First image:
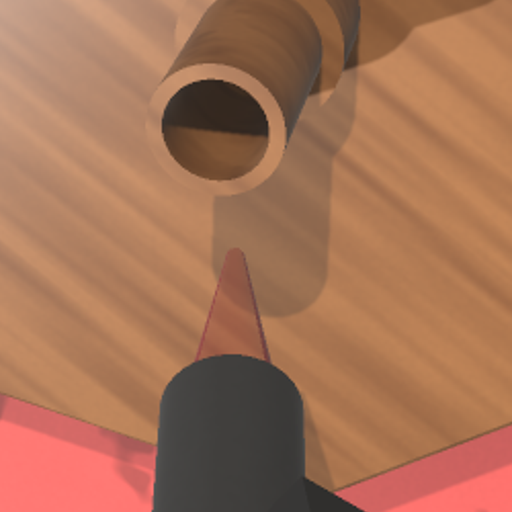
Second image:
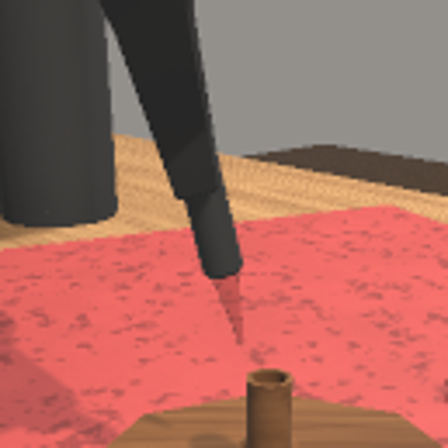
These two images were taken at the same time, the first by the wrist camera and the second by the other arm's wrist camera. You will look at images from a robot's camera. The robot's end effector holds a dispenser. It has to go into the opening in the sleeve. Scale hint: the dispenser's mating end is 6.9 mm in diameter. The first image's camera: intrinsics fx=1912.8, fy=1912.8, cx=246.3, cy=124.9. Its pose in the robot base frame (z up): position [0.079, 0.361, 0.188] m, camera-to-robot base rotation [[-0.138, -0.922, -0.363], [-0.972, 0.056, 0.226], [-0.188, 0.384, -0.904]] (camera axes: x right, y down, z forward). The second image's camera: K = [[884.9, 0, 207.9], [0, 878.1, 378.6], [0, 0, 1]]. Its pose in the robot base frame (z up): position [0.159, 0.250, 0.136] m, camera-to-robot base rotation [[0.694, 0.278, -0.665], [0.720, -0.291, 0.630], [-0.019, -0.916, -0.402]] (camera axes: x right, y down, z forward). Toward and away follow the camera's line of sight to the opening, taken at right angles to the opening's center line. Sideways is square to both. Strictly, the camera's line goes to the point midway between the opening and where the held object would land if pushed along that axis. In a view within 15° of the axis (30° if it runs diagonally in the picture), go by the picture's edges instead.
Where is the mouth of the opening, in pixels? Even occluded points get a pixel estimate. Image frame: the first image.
(215,130)
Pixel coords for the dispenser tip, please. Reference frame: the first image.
(235,255)
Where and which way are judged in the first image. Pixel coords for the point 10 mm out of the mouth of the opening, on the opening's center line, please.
(189,180)
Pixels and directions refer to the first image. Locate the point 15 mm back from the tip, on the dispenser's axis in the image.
(232,372)
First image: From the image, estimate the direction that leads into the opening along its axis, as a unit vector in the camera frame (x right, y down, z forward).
[0.19, -0.38, 0.90]
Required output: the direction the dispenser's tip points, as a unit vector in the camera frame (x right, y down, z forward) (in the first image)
[0.01, -0.51, 0.86]
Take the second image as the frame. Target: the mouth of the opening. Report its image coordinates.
(269,377)
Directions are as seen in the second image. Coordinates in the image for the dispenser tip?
(241,341)
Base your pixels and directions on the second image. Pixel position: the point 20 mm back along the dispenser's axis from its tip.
(222,267)
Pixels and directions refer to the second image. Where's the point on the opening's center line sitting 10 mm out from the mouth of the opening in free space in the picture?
(269,340)
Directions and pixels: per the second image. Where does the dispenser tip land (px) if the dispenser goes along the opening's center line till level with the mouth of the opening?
(241,372)
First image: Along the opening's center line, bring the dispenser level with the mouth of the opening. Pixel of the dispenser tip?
(254,210)
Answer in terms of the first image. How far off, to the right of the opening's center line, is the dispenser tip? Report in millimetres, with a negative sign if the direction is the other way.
5.8
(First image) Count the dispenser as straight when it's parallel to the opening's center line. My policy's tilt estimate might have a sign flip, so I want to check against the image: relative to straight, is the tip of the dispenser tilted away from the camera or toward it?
The tip is tilted toward the camera.
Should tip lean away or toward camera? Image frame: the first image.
away
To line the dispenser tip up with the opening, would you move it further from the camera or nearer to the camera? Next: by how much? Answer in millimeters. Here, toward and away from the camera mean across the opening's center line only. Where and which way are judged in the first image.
5.1 mm nearer
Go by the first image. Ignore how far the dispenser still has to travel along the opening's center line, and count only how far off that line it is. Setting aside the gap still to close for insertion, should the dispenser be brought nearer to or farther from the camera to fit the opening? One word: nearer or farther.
nearer
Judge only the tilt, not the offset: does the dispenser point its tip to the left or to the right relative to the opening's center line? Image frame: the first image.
Left
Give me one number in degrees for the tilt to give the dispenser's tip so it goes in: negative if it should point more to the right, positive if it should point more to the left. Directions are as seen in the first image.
-12.4°
